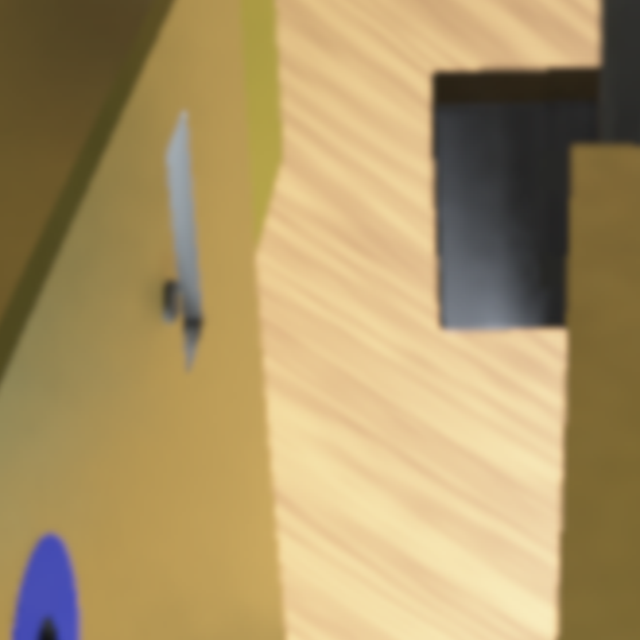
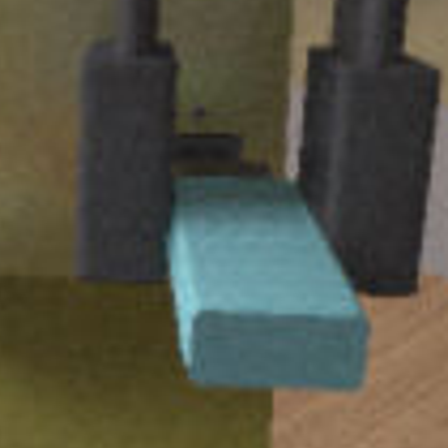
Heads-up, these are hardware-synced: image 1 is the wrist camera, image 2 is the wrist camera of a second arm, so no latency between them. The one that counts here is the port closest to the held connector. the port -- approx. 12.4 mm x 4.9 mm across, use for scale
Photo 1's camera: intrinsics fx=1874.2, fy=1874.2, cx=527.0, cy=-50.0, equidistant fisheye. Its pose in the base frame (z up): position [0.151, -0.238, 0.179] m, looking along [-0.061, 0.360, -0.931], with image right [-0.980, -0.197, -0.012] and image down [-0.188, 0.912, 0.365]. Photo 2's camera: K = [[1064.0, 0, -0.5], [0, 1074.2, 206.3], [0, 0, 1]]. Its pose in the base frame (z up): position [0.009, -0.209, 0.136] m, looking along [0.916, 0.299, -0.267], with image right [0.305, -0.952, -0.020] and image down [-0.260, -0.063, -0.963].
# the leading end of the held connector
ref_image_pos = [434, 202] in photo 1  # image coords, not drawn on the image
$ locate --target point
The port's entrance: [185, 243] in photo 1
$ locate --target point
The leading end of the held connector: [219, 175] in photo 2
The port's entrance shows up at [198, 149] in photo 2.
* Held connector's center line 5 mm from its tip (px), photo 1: [539, 199]
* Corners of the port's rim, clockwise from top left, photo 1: [185, 106], [203, 324], [187, 378], [166, 153]
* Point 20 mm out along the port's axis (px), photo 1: [603, 251]
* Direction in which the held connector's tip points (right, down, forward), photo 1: [-1.00, 0.03, -0.03]
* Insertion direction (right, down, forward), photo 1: [-1.00, -0.01, 0.01]
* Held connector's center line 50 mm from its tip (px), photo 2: [275, 342]
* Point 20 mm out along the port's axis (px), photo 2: [207, 184]
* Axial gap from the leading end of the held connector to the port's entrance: 12.0 mm
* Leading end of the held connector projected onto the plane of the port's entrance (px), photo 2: [213, 155]
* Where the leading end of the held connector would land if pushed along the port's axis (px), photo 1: [185, 197]

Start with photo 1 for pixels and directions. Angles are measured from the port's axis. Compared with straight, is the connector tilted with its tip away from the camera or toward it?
It's tilted with its tip toward the camera.

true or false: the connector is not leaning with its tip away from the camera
true

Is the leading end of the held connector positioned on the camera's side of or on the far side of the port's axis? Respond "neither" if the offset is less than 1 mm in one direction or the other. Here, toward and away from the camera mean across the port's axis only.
neither

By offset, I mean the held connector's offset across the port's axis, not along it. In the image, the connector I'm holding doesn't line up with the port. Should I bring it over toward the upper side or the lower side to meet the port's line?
lower

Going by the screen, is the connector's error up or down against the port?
The error is up on the screen.

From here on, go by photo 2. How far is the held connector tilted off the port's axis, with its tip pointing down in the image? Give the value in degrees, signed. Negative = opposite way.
-3

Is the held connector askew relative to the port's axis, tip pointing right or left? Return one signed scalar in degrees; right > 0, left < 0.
-1
